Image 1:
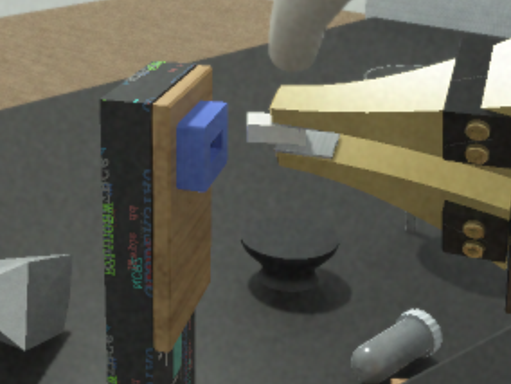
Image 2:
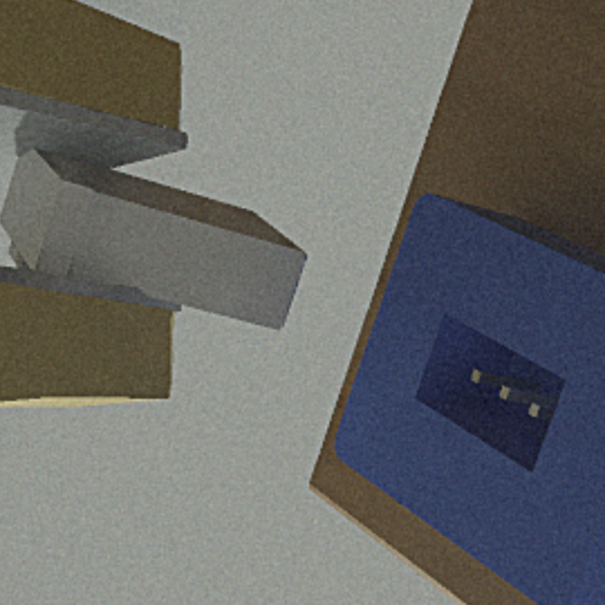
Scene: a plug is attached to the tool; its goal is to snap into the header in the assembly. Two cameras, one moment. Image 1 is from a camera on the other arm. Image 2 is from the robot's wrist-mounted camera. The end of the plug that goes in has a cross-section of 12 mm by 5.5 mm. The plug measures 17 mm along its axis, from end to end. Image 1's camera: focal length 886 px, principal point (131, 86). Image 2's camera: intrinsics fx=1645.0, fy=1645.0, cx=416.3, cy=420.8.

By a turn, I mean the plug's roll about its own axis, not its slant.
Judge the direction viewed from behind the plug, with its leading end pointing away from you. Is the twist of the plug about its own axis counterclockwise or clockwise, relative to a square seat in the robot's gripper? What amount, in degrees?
clockwise, 24°
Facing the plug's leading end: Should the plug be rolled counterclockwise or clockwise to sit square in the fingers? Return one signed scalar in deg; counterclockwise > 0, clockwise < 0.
-24
